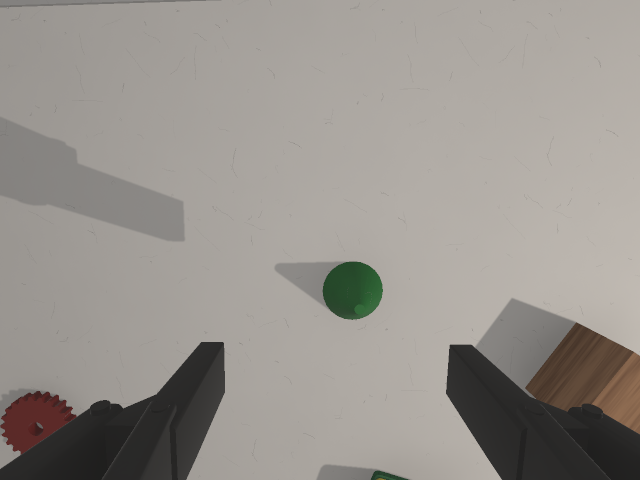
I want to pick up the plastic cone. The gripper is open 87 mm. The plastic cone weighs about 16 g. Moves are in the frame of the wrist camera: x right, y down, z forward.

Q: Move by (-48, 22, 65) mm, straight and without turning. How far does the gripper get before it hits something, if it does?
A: All the way

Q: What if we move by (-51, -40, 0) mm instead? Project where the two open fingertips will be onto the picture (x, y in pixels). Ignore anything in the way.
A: (92, 265) and (316, 268)

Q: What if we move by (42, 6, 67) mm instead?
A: (329, 336) and (480, 337)

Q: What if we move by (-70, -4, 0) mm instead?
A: (43, 356) and (268, 358)

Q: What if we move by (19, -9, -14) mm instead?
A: (269, 357) and (516, 359)

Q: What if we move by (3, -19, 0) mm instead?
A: (232, 319) and (455, 321)

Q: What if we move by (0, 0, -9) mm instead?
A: (218, 376) and (456, 378)

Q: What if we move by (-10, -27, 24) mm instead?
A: (216, 289) and (406, 292)
